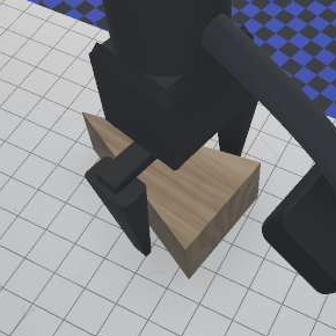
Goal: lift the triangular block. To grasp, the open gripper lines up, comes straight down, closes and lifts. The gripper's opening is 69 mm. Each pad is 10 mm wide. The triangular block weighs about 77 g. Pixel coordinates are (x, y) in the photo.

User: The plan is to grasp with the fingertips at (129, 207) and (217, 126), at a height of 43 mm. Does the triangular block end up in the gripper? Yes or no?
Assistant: No
